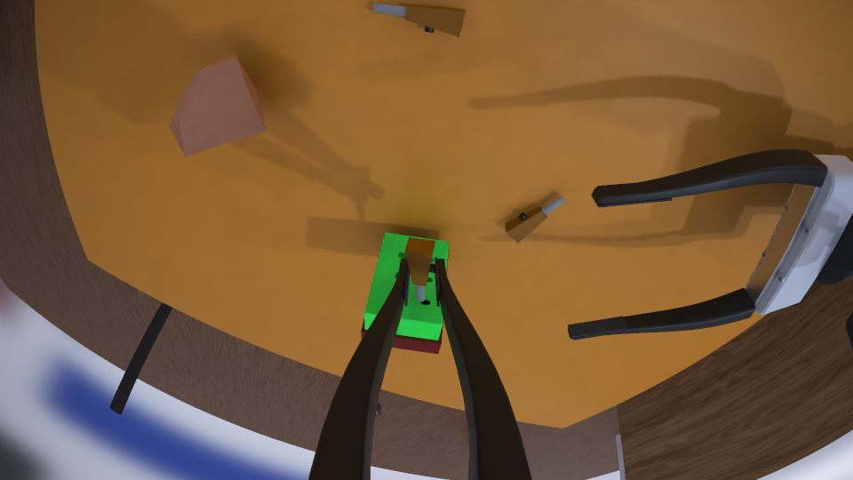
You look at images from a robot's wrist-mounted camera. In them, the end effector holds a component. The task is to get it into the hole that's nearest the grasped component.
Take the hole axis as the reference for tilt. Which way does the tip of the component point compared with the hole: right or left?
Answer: Right
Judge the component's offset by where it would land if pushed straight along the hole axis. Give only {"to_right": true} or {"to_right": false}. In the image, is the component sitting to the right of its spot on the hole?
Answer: {"to_right": false}
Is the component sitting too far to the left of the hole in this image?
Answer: Yes
